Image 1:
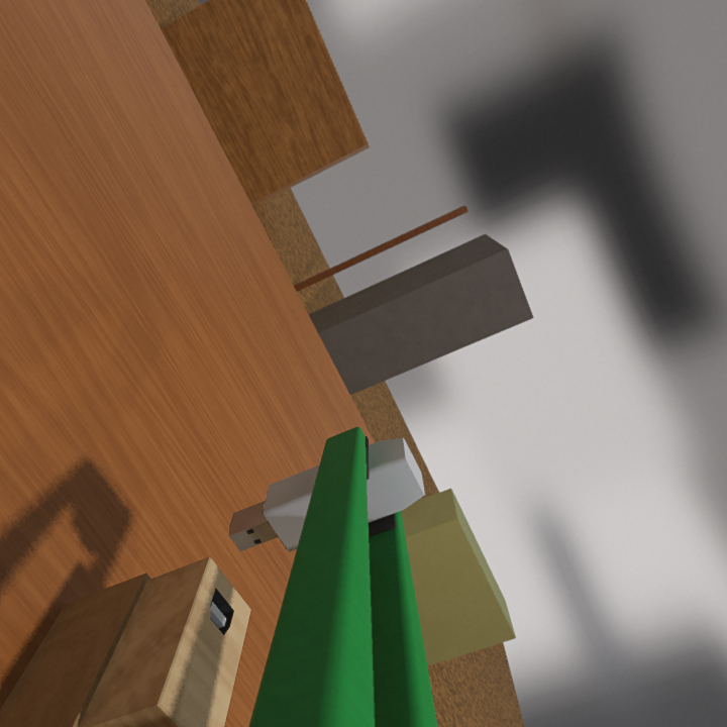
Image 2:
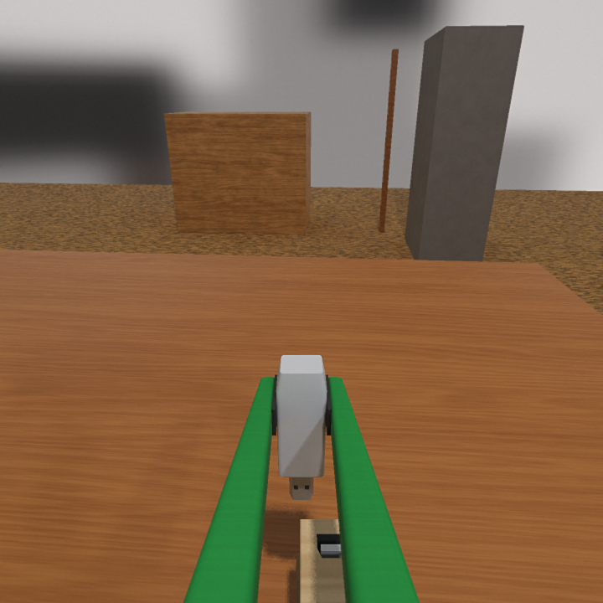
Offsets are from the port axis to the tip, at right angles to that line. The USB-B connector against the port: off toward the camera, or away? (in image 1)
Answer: away

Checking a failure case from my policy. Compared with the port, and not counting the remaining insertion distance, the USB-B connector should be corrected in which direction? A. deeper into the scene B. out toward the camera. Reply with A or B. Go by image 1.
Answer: B

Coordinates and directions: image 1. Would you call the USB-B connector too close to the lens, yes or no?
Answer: No

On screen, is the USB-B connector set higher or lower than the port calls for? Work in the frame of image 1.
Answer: higher

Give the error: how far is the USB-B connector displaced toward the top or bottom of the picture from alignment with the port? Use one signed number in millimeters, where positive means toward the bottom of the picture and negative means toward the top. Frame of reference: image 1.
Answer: -16 mm

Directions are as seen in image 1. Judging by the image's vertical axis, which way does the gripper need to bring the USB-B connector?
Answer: Down
